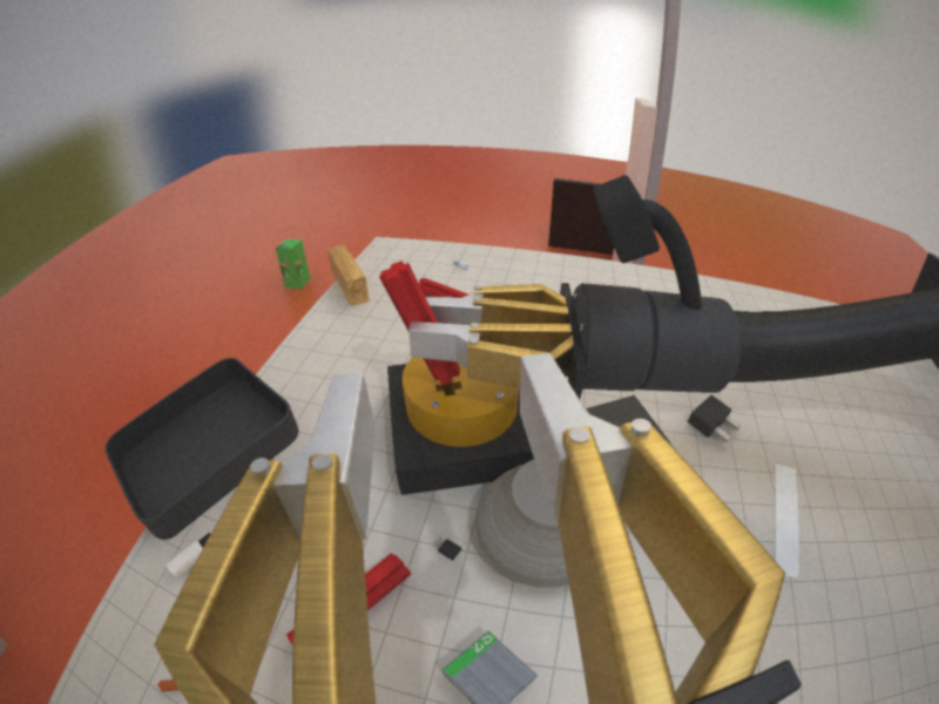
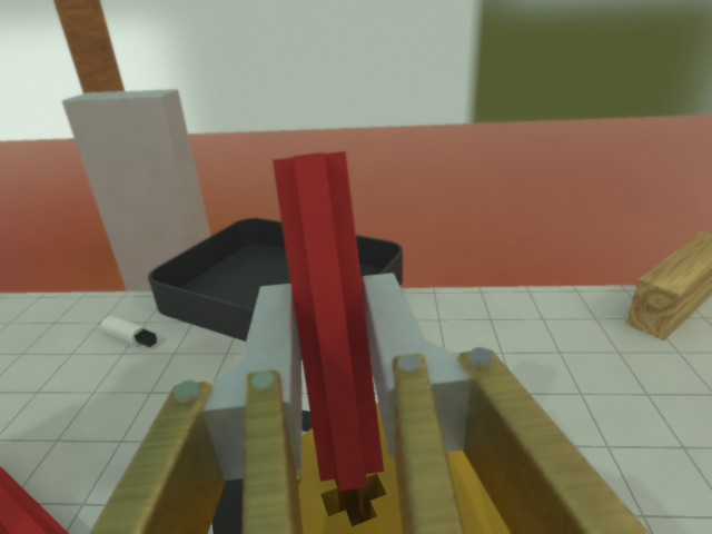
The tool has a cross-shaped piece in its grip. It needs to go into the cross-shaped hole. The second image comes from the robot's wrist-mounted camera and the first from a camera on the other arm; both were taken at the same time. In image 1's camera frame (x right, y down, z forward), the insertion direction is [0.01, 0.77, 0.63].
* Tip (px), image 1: (447, 374)
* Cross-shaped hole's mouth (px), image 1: (448, 386)
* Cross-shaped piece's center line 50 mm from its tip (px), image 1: (420, 321)
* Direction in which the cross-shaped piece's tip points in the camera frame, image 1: [0.33, 0.72, 0.61]
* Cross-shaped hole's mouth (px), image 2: (353, 494)
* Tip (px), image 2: (351, 468)
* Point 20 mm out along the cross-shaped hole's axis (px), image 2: (350, 450)
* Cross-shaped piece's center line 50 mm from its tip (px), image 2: (329, 307)
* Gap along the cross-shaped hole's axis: 1.2 cm
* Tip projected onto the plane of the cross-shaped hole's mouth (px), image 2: (353, 493)
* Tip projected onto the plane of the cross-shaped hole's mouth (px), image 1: (448, 386)
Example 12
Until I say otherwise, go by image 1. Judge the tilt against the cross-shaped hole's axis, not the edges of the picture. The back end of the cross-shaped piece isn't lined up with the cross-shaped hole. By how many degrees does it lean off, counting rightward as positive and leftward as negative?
-19°
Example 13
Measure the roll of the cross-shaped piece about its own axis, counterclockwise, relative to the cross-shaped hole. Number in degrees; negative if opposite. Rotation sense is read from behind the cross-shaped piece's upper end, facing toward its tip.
-15
